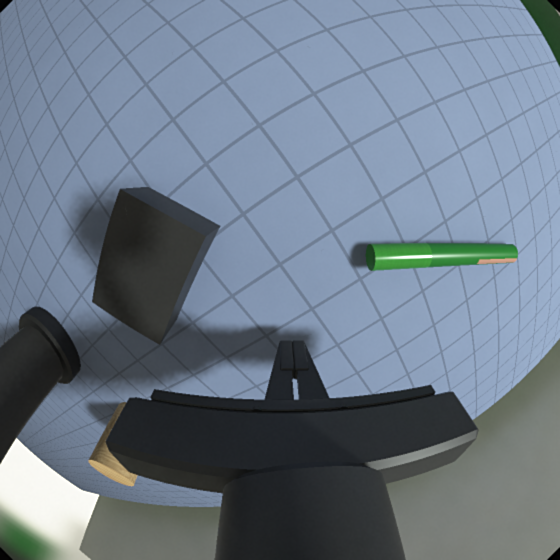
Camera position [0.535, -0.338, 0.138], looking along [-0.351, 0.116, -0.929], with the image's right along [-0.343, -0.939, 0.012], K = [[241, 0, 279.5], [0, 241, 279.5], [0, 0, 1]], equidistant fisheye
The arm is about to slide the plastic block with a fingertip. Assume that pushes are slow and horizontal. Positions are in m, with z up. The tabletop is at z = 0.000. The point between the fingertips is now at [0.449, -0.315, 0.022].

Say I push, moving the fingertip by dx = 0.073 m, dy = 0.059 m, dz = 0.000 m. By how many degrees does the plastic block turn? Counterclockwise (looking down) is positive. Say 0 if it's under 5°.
0

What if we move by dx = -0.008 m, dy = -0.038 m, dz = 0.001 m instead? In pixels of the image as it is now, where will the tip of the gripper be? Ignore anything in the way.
[355, 337]
